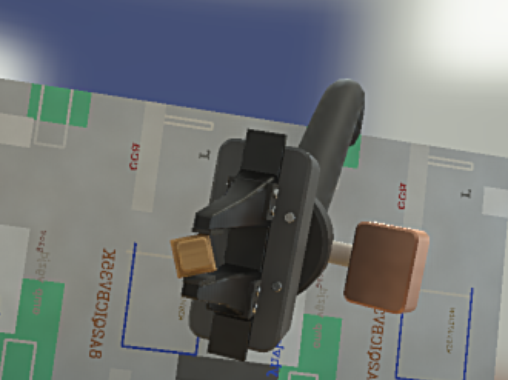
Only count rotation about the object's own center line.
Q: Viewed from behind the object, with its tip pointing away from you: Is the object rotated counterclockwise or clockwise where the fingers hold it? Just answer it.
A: Clockwise
